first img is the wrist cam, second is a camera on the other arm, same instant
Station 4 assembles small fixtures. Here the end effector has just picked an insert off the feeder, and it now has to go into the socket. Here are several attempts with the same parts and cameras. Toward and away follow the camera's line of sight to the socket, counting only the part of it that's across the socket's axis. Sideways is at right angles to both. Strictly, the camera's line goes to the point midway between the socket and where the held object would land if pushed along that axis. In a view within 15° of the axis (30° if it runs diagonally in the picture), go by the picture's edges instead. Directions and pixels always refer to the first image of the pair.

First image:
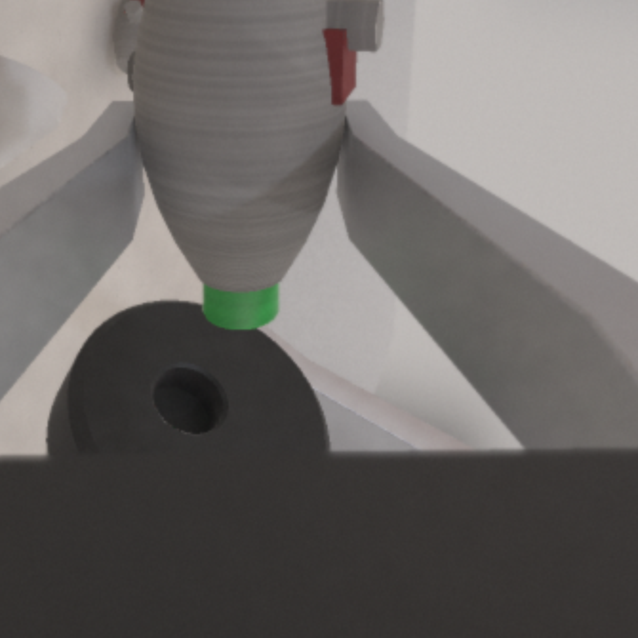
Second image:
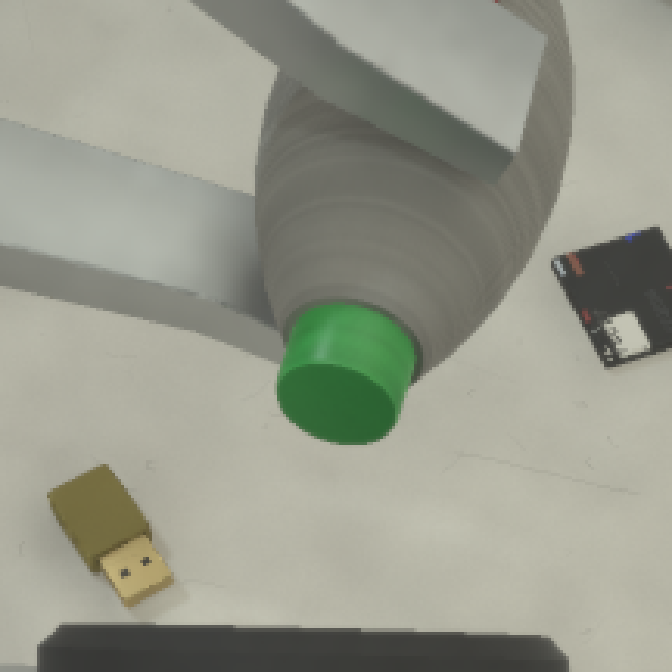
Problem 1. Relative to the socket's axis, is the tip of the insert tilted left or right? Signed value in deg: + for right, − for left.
30
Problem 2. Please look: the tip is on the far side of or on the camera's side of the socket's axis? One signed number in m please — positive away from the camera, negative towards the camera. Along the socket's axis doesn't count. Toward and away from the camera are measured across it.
0.0029

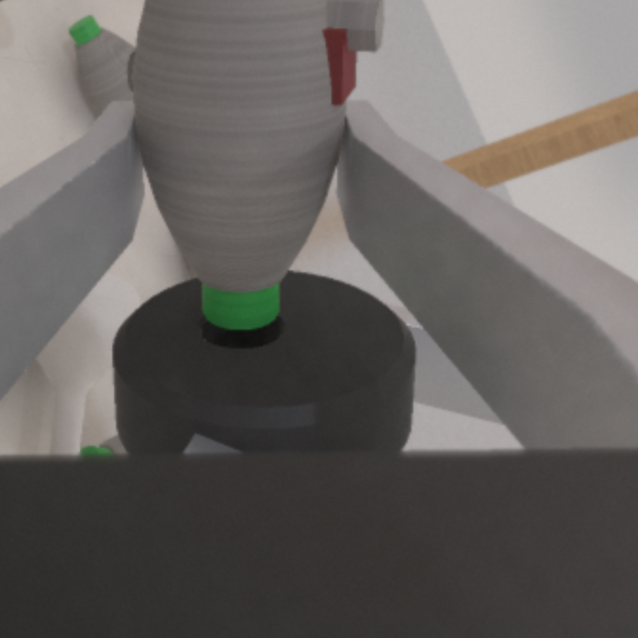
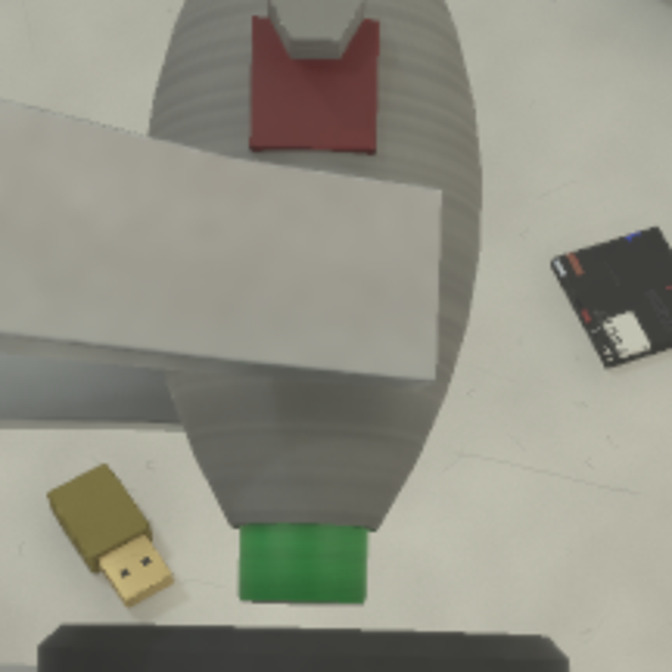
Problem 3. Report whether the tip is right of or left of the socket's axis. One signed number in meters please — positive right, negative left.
0.0000
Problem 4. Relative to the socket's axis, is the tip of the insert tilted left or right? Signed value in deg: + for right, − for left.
0
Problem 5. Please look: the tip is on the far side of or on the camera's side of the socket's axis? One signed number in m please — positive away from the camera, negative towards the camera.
0.0000

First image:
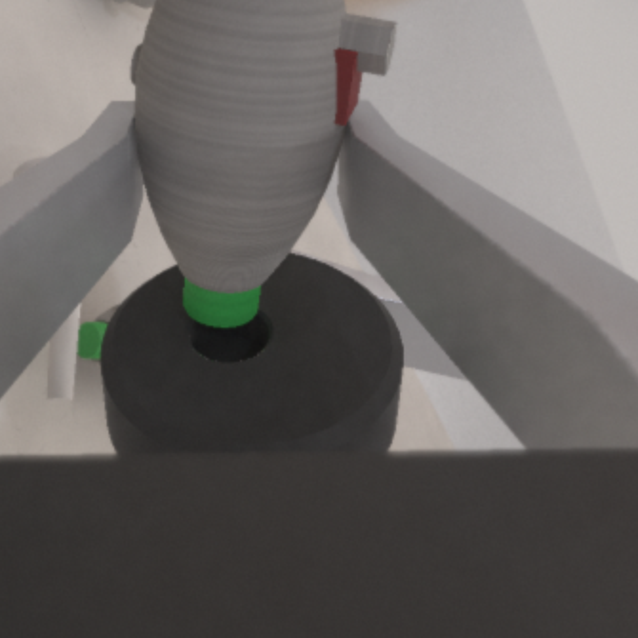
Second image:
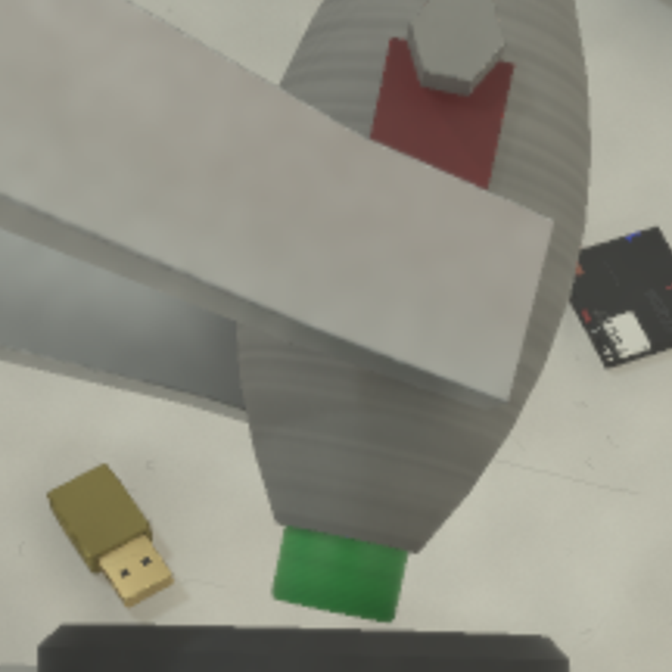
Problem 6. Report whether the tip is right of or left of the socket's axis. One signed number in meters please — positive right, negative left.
-0.0016
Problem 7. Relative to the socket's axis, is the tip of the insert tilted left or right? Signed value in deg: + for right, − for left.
-6
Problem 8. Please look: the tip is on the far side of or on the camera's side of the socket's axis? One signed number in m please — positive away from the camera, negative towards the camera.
0.0038

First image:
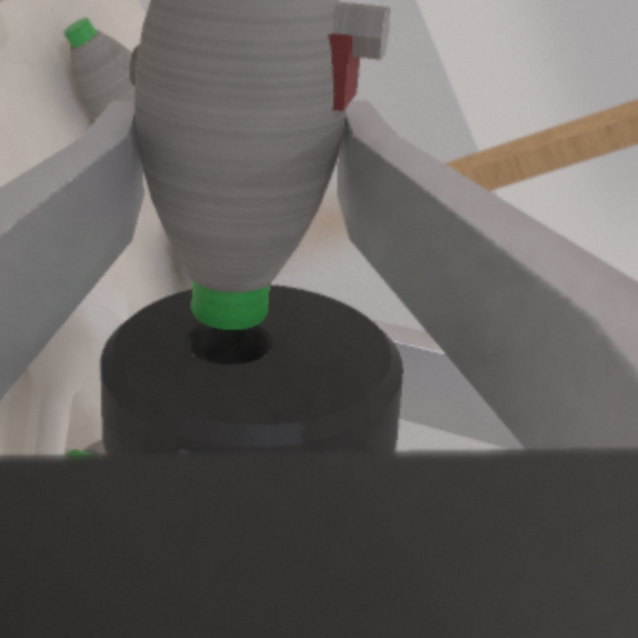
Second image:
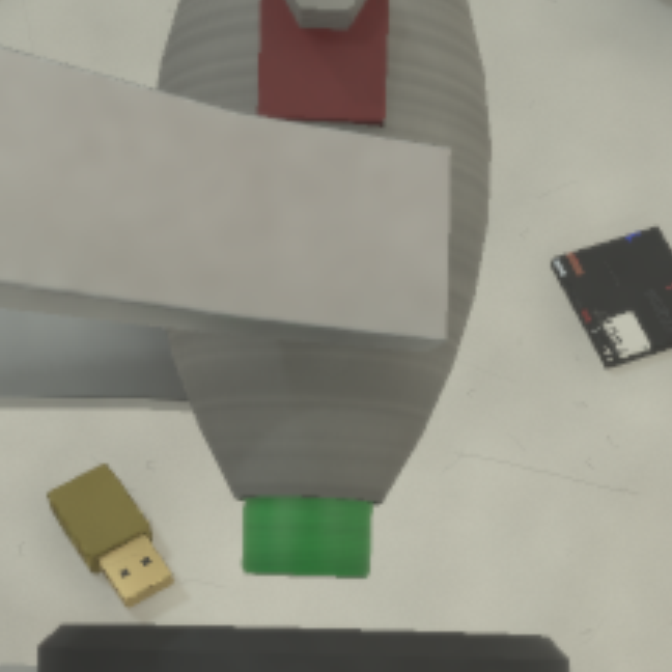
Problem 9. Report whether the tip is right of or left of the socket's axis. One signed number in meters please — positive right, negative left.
-0.0001
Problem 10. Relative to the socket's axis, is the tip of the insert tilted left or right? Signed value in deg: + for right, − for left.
-2
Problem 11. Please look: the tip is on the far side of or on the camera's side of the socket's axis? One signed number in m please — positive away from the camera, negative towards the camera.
0.0004
